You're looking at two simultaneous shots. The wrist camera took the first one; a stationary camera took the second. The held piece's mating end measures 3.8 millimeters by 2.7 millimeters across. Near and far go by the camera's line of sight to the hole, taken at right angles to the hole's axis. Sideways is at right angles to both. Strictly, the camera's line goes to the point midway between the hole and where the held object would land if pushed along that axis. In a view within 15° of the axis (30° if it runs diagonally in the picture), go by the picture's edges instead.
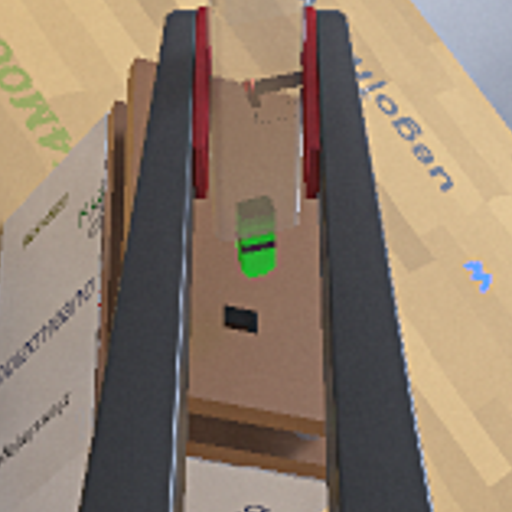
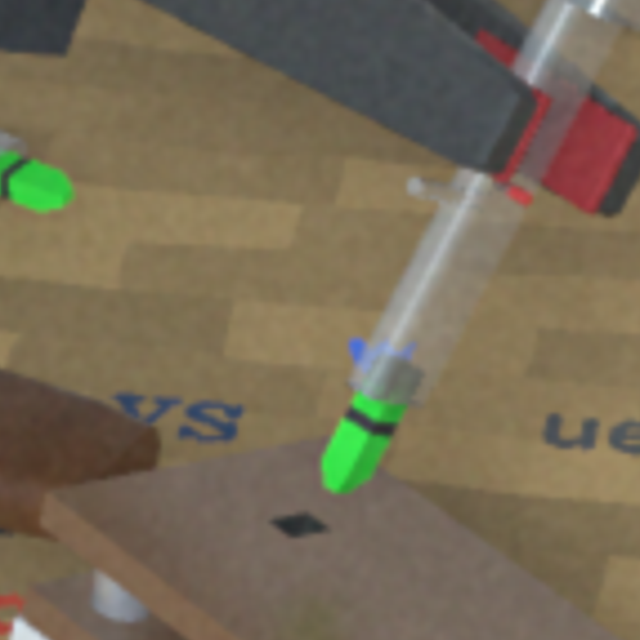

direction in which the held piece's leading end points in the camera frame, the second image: [-0.45, 0.89, 0.10]
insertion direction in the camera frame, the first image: [-0.36, 0.67, 0.65]
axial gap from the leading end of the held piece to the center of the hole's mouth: 5.0 mm
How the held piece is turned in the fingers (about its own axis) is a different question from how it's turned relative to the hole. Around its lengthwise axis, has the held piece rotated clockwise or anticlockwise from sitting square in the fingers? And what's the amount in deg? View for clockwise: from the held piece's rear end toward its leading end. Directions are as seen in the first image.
Can't tell exactly from this view: somewhere between 4° clockwise and 28° anticlockwise. I'd look again from closer, or from another side.
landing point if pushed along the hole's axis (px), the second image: (323, 544)
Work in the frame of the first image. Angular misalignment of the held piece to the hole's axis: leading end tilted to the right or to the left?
right
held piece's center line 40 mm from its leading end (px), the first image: (256, 24)
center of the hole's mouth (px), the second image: (299, 525)
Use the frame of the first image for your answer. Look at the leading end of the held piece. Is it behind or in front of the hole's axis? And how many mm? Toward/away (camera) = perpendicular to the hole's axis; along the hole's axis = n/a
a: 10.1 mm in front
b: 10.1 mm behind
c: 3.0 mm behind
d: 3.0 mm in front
c
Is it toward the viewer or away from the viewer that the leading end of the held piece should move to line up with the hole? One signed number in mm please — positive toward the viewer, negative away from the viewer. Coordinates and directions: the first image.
3.0
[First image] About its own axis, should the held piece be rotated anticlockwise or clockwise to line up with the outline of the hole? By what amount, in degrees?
Unclear from this view: somewhere between 32° clockwise and 1° clockwise. A closer look or another angle would help.
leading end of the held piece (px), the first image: (256, 272)
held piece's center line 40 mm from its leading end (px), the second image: (563, 53)
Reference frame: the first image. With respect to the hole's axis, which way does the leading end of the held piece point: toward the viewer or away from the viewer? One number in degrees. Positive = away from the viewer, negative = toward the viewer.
10
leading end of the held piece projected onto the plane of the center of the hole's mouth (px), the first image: (240, 296)
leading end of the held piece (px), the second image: (335, 489)
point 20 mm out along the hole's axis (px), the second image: (347, 307)
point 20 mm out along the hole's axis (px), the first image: (305, 216)
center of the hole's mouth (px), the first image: (240, 319)
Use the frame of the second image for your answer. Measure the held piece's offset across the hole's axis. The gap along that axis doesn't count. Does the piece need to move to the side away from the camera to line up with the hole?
Yes
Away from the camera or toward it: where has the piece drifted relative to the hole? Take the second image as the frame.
Toward it
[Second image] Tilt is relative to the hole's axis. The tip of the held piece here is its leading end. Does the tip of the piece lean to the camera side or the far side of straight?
It leans to the camera side, by 15°.
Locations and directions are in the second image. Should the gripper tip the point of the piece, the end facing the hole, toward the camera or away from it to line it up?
Away from it
